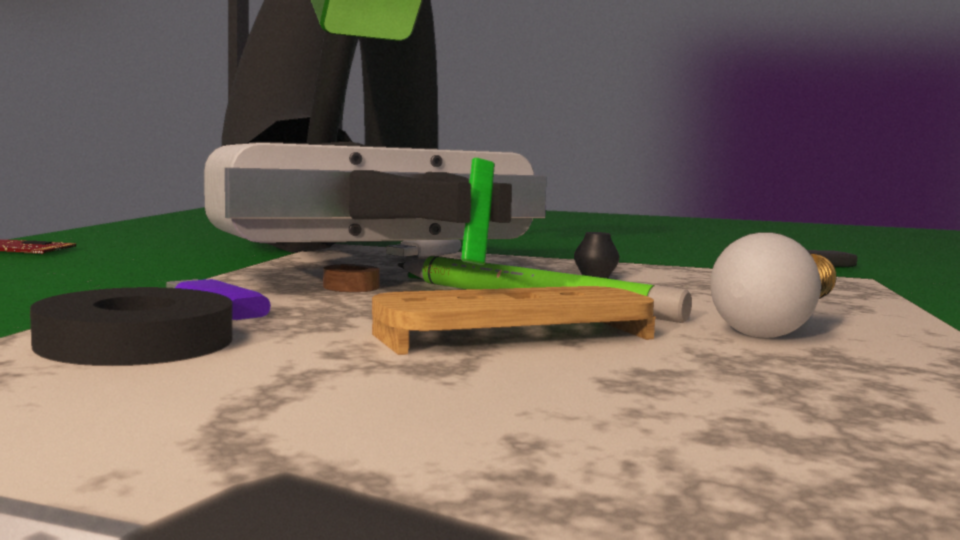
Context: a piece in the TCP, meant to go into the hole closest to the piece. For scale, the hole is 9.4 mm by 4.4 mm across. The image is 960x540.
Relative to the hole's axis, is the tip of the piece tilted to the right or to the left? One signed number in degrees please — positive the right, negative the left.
-3.5

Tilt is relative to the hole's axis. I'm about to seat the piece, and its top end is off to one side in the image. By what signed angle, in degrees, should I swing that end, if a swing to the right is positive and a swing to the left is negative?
-3.5°

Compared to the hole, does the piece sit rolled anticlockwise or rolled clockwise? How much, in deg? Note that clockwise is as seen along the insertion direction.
4.4 deg anticlockwise

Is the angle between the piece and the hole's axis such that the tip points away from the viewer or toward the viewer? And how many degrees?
19.0 deg toward

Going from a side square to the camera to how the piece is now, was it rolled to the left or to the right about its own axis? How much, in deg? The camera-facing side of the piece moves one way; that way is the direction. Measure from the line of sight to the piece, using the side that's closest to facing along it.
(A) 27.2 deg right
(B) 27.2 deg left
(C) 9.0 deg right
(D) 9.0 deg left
A
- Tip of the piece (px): [473, 262]
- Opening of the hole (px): [470, 297]
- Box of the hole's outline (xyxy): [456, 296, 484, 299]
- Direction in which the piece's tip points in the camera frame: [-0.10, 0.98, -0.18]
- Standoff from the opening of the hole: 11.0 mm
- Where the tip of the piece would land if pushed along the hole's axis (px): [471, 296]
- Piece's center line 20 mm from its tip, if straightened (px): [475, 199]
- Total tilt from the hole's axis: 19.3 deg
